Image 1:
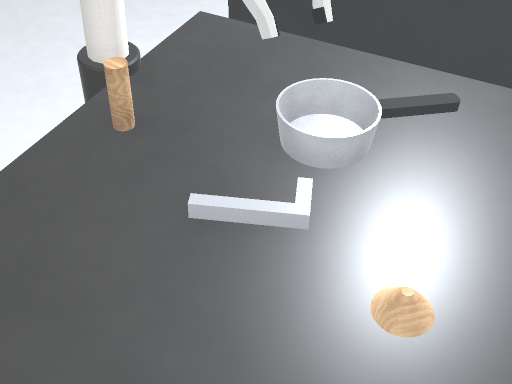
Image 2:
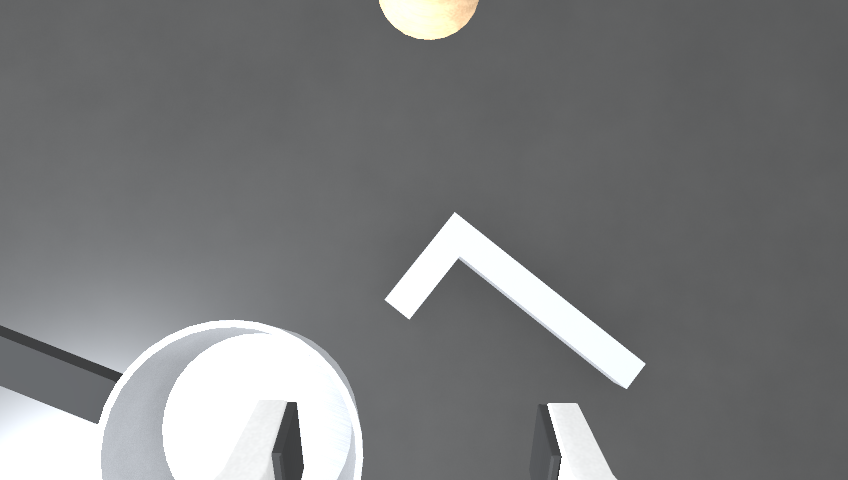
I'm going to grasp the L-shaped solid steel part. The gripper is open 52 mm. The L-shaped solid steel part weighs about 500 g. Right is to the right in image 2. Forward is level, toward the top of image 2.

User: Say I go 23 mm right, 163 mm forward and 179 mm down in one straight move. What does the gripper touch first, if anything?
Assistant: Nothing
